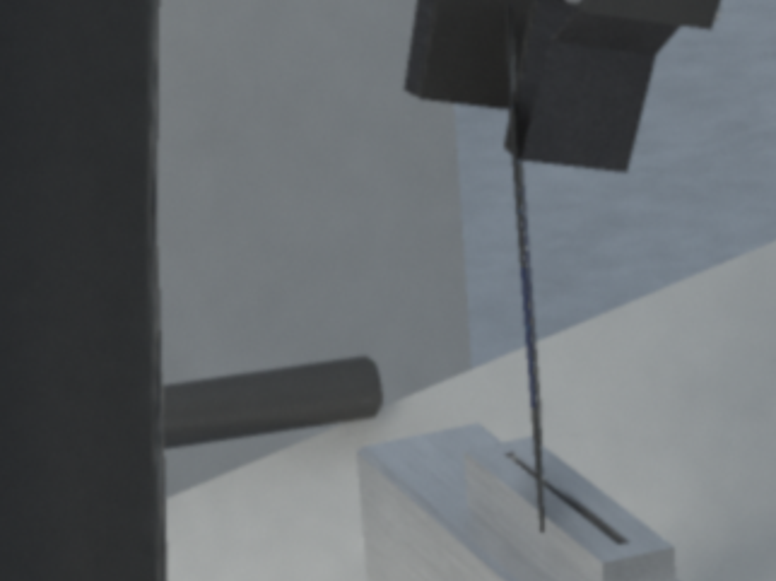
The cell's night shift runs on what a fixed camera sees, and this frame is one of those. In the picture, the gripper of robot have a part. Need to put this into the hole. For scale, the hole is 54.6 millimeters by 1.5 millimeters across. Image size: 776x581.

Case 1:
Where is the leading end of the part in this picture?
[540, 468]
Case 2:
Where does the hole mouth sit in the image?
[565, 496]
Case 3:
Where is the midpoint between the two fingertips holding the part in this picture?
[512, 130]
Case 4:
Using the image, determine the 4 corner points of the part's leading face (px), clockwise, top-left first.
[536, 410], [541, 410], [544, 529], [540, 530]
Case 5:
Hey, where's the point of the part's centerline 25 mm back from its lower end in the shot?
[532, 354]
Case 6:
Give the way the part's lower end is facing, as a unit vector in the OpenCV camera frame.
[0.06, 0.85, 0.52]
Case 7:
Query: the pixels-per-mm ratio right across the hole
5.1
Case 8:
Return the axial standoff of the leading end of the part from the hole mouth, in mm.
3
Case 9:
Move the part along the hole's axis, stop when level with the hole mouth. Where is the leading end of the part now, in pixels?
[541, 482]
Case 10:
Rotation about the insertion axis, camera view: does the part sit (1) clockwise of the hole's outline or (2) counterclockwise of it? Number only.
1
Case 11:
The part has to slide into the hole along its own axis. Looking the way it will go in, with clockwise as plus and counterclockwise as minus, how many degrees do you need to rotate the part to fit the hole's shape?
-23°
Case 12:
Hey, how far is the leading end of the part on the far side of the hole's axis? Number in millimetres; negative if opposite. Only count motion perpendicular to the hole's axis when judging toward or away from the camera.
8
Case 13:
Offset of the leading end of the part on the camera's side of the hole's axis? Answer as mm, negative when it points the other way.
-8
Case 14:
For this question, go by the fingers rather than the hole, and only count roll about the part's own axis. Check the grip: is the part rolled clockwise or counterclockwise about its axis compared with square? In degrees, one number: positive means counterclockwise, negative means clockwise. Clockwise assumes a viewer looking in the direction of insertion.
-23
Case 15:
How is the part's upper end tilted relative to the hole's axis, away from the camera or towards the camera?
towards
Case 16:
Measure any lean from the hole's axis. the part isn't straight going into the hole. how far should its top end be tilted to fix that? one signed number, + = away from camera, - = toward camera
+6°
